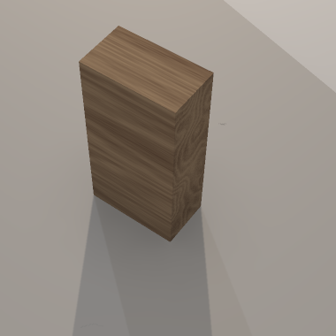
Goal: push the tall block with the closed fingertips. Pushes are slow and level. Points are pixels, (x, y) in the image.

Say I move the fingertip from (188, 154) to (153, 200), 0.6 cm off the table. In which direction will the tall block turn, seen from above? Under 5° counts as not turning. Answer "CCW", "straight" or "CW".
CW
